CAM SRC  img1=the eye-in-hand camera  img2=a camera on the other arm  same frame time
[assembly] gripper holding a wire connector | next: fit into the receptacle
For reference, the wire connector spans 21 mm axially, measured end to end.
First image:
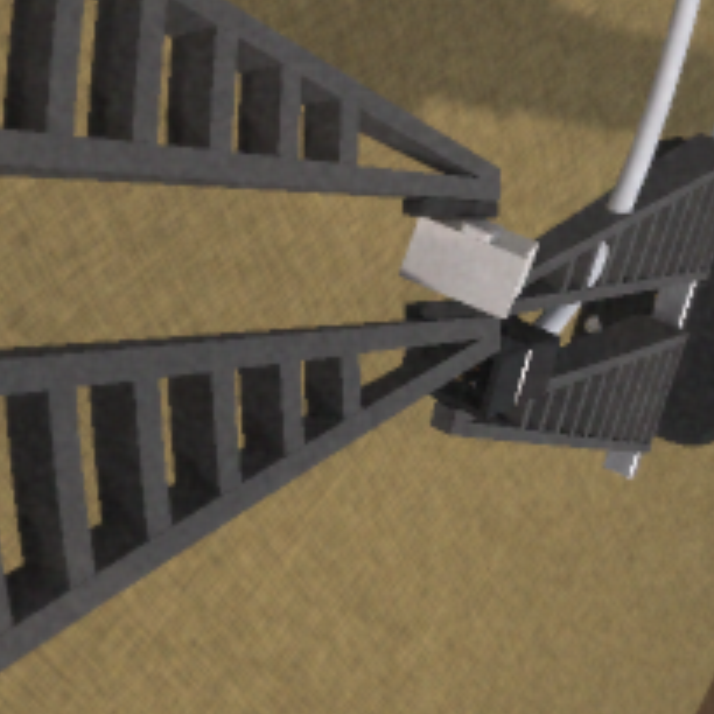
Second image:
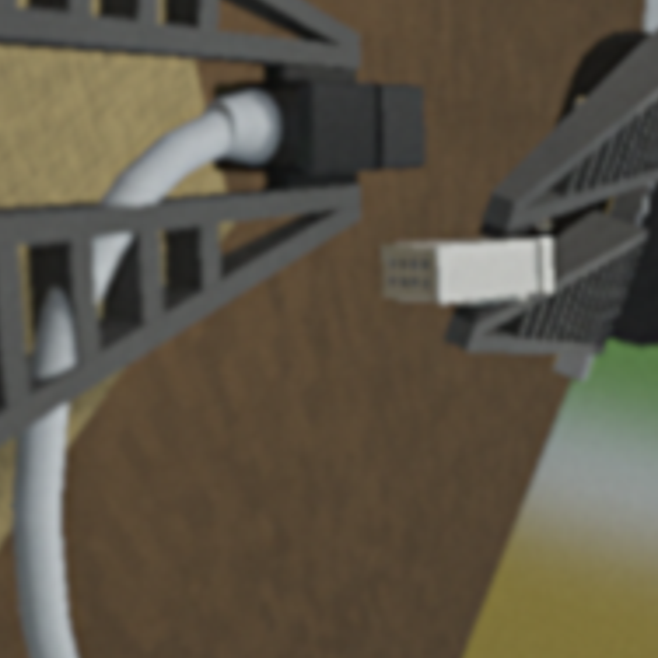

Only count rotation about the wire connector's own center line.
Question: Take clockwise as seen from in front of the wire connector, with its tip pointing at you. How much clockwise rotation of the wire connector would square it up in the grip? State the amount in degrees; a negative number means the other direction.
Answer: +22.3
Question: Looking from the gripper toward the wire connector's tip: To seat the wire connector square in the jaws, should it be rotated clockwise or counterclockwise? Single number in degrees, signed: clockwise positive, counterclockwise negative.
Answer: -22.3
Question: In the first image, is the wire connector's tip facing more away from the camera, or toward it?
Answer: away
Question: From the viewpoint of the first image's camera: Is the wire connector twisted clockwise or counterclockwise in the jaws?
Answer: clockwise
